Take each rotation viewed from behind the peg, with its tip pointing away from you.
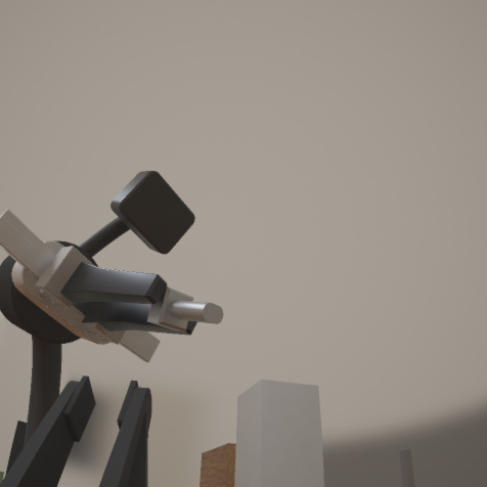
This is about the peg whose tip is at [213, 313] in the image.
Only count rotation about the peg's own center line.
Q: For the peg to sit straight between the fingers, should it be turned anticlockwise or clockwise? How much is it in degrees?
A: 18° anticlockwise
